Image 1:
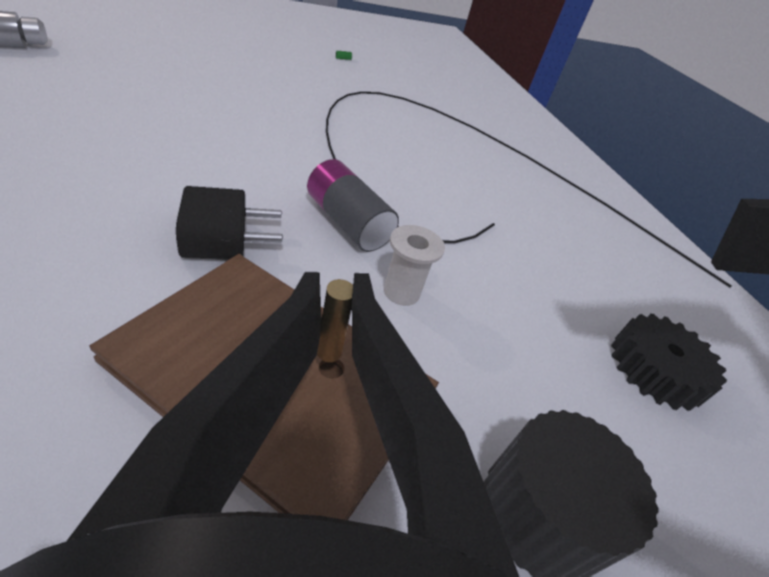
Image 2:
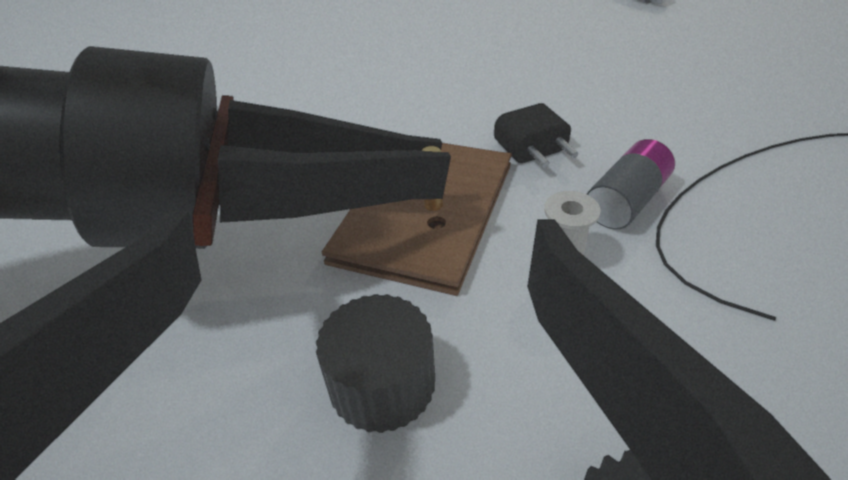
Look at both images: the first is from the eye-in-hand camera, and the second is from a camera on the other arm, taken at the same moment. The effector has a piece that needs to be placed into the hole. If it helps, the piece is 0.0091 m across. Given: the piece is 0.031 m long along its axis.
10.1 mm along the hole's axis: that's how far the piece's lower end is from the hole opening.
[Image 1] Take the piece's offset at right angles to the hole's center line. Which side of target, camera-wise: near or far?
Near.

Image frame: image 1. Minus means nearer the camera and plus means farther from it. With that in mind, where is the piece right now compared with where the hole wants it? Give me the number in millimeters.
-0.7 mm
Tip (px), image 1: [329, 351]
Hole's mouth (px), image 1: [331, 367]
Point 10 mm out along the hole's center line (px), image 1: [335, 351]
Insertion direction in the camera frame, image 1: [-0.20, 0.71, 0.68]
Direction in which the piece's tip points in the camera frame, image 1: [-0.20, 0.71, 0.68]
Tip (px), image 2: [433, 204]
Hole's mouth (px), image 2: [436, 222]
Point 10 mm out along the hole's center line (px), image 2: [435, 207]
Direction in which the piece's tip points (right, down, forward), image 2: [0.05, 0.73, 0.68]
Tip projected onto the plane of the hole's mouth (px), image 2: [434, 220]
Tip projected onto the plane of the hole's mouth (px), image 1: [326, 368]

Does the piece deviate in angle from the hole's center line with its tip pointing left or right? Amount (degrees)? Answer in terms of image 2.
0 degrees

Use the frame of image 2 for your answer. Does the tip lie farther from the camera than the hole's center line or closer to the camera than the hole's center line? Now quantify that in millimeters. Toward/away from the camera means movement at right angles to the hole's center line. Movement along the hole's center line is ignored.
1.9 mm farther

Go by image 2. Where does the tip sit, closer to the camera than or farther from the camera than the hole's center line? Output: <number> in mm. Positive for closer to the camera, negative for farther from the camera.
-1.9
